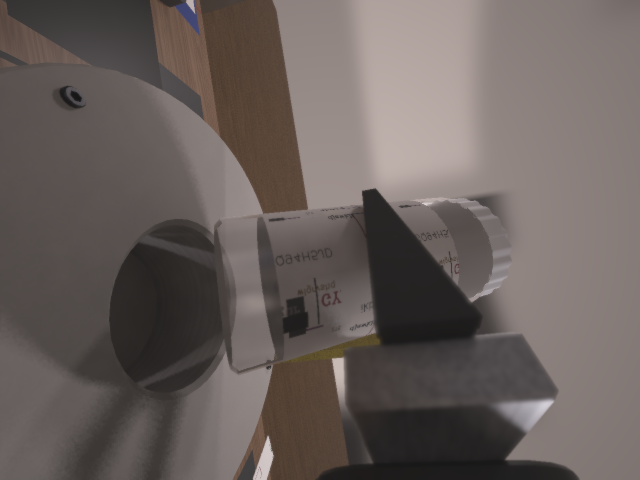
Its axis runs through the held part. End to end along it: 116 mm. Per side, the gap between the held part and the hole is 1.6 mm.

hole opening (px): (192,300)
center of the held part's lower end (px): (223,293)
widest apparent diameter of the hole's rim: 169 px
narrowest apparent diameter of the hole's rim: 116 px
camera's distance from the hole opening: 10.8 cm
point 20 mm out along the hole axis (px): (242,293)
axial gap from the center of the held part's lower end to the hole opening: 13.4 mm
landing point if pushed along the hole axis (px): (190,297)
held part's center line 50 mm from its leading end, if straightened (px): (362,274)
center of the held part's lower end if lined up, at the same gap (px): (225,295)

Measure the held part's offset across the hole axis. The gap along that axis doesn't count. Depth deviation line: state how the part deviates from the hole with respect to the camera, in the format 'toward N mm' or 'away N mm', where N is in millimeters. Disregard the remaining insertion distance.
toward 1.3 mm

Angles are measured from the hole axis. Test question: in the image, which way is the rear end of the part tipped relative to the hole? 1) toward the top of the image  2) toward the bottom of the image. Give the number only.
1

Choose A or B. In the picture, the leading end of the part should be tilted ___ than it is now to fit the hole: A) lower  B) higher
B

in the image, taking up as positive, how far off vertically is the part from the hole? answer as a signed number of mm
+0.9 mm

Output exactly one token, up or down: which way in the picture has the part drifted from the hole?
up

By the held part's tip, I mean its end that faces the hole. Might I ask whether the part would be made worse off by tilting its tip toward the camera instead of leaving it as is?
Yes
